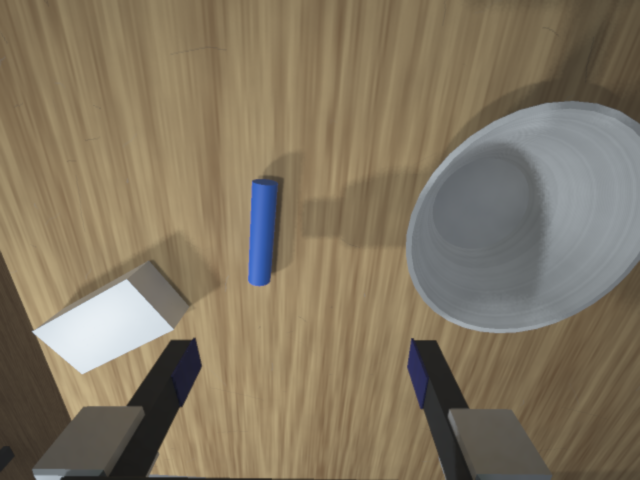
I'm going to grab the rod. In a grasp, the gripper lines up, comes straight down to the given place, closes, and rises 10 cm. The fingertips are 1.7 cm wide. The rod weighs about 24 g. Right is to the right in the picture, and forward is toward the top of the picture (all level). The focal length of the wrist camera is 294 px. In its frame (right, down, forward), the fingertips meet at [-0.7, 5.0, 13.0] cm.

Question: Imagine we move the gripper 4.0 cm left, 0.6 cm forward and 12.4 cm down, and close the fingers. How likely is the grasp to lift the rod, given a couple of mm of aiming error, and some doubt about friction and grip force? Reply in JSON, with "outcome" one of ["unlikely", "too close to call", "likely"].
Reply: {"outcome": "too close to call"}

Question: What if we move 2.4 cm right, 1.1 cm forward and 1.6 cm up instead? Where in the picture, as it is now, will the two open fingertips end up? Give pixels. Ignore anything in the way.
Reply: [242, 360] and [488, 362]

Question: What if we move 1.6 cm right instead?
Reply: [234, 352] and [444, 353]

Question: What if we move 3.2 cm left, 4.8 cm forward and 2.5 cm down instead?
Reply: [133, 230] and [335, 229]

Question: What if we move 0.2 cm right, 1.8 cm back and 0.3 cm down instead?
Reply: [213, 375] and [407, 376]
